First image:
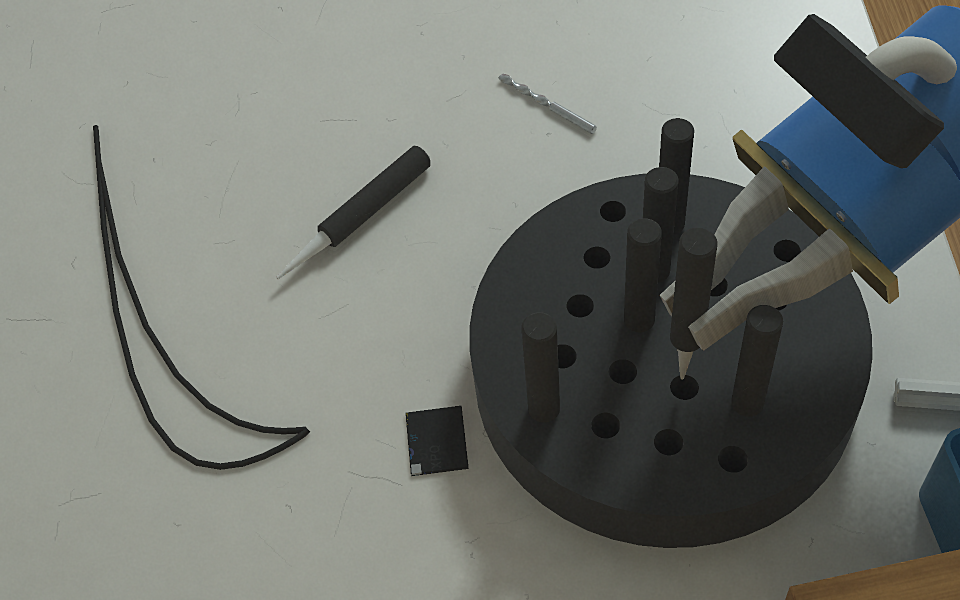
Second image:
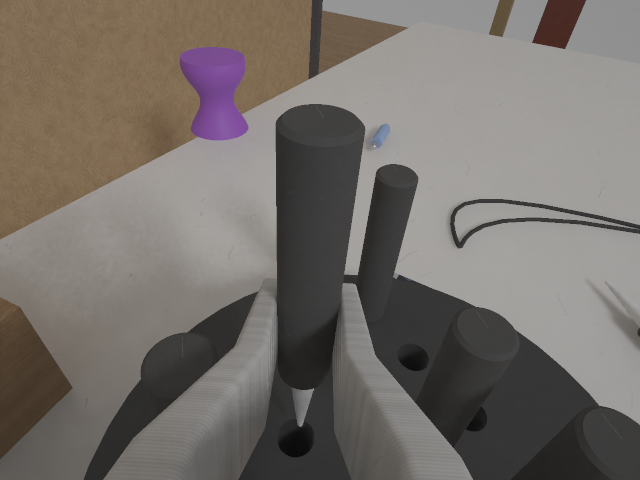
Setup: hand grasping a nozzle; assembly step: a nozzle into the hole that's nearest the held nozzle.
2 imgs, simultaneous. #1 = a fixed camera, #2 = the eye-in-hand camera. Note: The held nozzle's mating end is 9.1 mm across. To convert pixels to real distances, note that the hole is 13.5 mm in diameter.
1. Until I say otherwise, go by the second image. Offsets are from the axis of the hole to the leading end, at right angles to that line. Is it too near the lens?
No
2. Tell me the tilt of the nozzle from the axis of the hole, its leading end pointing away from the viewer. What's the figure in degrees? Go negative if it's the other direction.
0
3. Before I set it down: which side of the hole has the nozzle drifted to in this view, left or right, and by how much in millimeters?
Right, 1.2 millimeters
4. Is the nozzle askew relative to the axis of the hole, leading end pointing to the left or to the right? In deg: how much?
0 deg
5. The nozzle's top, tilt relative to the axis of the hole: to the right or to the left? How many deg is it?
0 deg
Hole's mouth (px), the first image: [684, 387]
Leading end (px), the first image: [682, 377]
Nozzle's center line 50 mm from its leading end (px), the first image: [688, 321]
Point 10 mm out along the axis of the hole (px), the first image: [685, 376]
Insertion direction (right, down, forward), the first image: [0.07, 0.54, 0.84]
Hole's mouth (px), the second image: [295, 437]
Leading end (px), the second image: [300, 423]
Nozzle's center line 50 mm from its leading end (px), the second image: [306, 337]
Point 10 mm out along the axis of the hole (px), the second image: [296, 424]
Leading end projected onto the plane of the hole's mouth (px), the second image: [299, 434]
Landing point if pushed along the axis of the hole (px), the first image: [681, 386]
